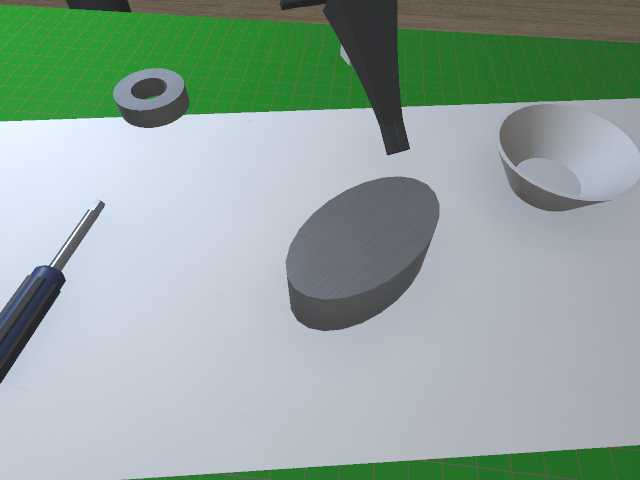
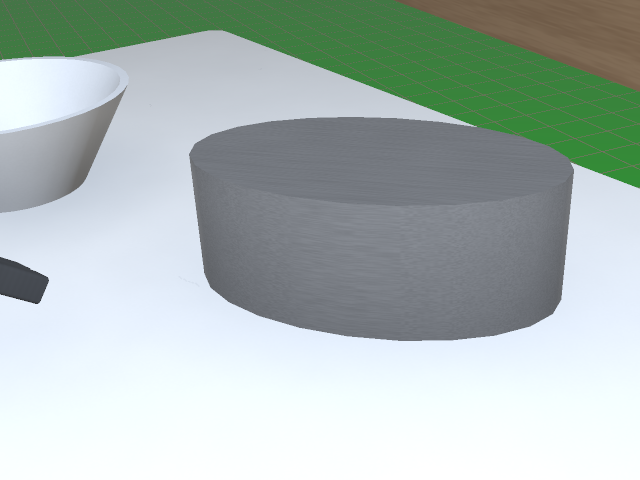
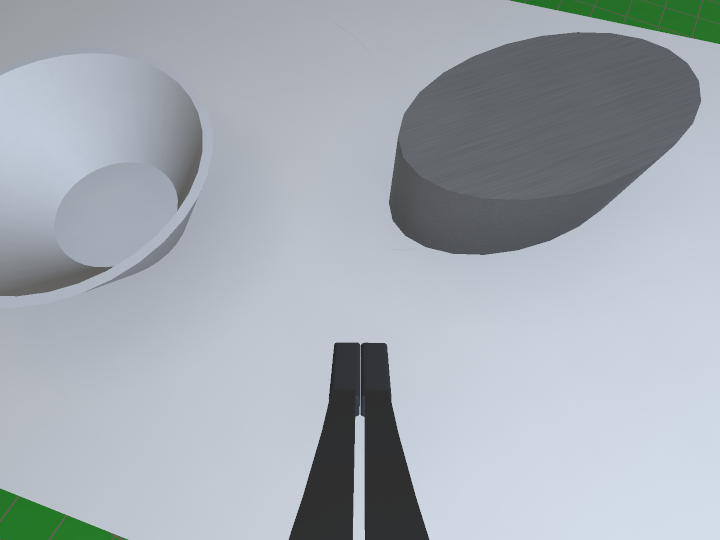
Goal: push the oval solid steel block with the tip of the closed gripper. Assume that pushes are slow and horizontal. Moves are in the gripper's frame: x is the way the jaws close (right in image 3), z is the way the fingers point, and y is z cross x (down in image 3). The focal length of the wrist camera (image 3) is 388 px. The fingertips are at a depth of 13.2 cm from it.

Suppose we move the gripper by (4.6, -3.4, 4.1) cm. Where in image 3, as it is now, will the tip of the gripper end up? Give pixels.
(480, 214)

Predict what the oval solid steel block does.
It slides along with almost no turn.
